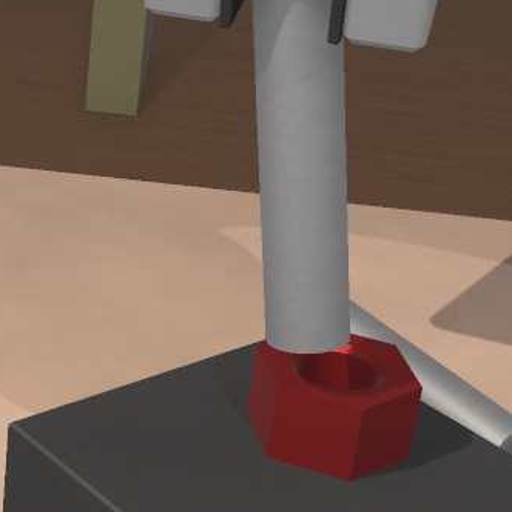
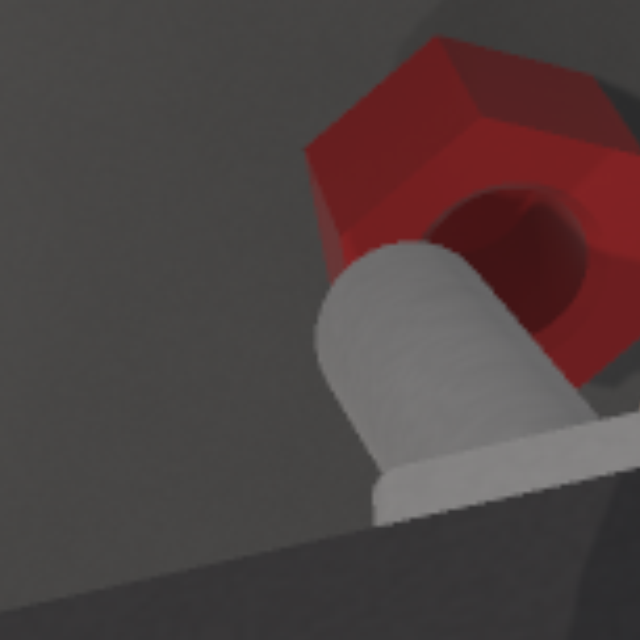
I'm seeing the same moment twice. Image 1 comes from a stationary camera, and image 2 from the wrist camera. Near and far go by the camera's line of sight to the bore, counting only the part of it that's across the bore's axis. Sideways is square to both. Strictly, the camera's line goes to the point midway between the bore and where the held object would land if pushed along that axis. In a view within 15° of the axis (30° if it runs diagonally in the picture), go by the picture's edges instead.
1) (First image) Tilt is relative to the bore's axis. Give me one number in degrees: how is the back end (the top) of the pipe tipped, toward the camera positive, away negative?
-6°
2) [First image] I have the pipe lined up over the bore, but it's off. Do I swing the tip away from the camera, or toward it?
Away from the camera.
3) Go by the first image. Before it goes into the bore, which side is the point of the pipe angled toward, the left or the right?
It's angled toward the right.
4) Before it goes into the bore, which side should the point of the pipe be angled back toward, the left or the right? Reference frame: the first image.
It should be angled back toward the left.
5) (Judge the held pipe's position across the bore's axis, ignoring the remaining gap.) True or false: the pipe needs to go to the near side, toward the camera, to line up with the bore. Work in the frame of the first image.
False
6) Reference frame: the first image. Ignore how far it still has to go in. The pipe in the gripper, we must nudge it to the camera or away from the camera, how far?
Away from the camera, 9 mm.
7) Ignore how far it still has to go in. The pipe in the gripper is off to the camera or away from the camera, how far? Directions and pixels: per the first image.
To the camera, 9 mm.
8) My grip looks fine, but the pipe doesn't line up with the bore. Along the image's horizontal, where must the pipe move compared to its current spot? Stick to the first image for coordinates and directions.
To the right of it.
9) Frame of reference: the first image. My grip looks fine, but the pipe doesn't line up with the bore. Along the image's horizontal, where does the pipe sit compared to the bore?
To the left of it.
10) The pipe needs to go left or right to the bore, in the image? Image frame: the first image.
Right
